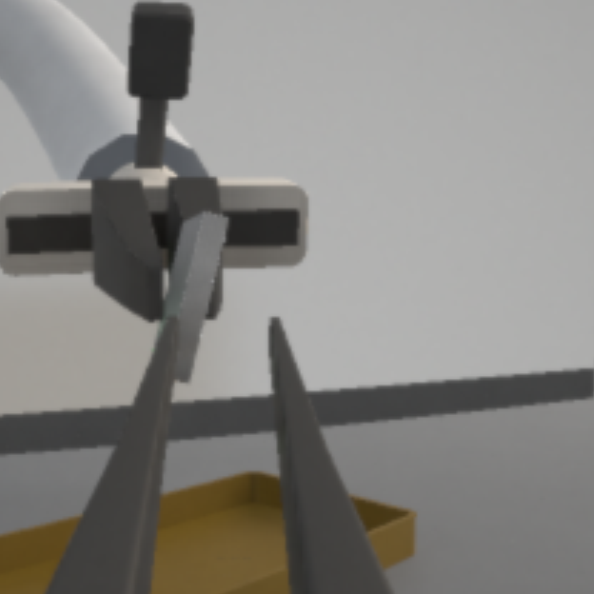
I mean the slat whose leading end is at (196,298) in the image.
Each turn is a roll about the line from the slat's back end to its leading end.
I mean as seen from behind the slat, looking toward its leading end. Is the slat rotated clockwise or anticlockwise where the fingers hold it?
Anticlockwise
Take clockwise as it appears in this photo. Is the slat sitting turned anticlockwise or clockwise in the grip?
Clockwise
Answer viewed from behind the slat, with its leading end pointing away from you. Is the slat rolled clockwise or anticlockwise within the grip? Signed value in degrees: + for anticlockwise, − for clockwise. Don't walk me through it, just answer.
+15
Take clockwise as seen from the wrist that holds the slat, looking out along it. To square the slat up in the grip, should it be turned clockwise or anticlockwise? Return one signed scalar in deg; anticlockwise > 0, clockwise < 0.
-15
